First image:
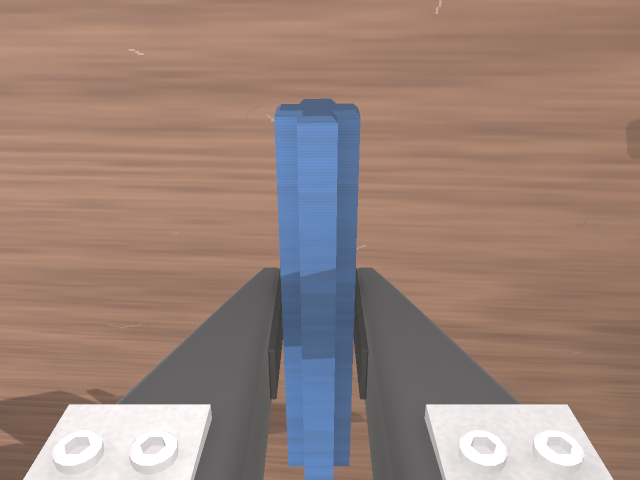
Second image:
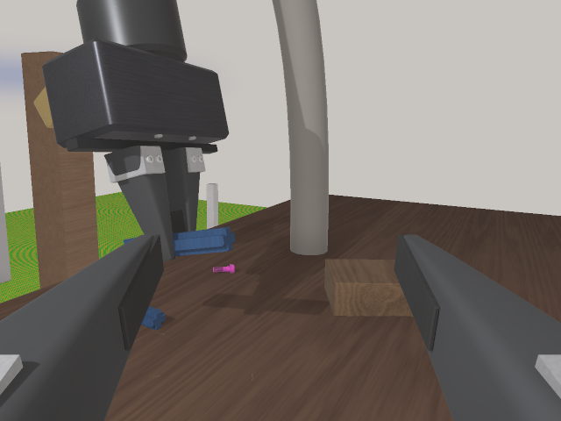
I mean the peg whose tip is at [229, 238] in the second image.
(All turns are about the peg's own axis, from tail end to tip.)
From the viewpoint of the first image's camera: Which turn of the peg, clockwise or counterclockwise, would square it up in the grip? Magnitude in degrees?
0°

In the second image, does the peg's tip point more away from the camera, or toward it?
Toward
